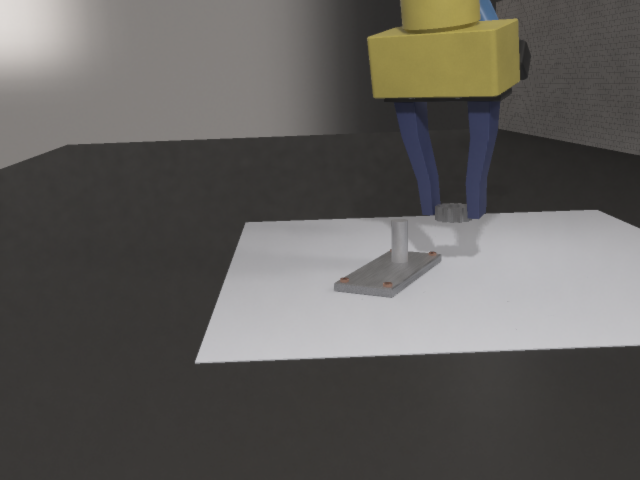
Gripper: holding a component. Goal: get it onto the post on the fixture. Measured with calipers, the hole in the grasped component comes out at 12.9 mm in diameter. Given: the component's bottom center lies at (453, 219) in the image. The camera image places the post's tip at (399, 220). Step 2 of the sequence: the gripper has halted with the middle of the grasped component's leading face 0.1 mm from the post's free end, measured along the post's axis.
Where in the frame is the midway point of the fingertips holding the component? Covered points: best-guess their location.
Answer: (453, 213)
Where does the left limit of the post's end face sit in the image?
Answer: (391, 220)
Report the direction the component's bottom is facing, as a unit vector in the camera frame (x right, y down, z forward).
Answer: [0.03, 0.98, 0.22]
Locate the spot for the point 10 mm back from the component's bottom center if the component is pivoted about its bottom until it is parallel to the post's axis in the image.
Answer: (454, 206)
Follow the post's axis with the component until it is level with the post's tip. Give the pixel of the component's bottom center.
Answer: (453, 219)
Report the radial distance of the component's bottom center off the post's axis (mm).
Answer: 40.1
